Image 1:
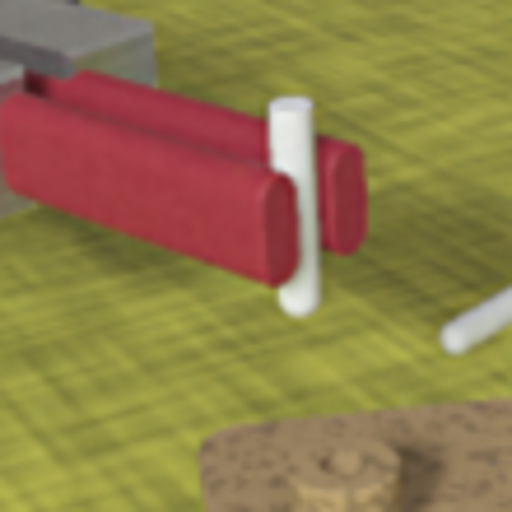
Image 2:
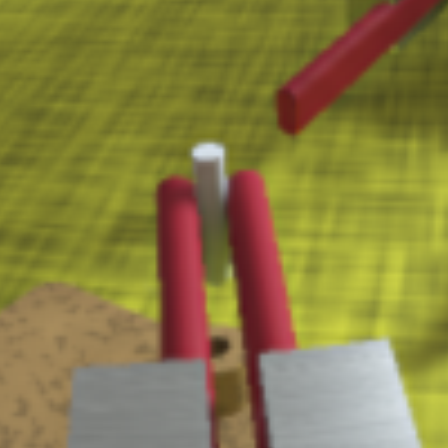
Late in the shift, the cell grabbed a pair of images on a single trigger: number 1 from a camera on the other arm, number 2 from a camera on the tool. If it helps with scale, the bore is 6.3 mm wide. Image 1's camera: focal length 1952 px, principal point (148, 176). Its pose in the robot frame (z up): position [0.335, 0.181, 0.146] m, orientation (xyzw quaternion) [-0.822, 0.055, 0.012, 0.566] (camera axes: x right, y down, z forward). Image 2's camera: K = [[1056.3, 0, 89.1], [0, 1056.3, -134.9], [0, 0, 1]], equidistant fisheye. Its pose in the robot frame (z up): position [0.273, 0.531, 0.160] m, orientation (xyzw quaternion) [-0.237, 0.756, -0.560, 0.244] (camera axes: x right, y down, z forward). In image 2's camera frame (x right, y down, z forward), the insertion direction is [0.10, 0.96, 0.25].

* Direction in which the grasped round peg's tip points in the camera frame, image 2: [0.11, 0.96, 0.25]
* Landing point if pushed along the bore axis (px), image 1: (309, 454)
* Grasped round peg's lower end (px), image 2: (217, 282)
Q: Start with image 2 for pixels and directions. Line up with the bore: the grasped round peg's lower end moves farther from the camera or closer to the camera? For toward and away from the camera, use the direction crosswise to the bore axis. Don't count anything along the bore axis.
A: Farther
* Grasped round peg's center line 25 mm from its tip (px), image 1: (291, 130)
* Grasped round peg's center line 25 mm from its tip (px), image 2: (208, 167)
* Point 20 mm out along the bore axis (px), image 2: (209, 268)
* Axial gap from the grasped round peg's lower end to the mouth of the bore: 20.2 mm
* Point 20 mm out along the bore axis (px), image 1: (335, 323)
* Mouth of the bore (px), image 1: (342, 463)
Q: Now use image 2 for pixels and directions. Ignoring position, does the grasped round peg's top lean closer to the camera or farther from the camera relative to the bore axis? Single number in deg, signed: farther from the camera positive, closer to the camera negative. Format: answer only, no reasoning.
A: 0
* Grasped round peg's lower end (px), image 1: (301, 314)
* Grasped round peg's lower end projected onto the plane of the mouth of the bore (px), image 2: (221, 363)
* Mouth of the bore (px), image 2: (214, 347)
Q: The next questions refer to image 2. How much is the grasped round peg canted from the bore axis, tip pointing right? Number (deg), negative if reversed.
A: 0
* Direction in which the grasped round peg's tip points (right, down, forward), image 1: [0.07, 0.93, 0.36]
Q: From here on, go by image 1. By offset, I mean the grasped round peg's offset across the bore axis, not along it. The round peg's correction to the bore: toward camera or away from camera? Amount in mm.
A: Toward camera, 2.7 mm.
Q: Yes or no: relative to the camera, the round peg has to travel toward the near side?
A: Yes
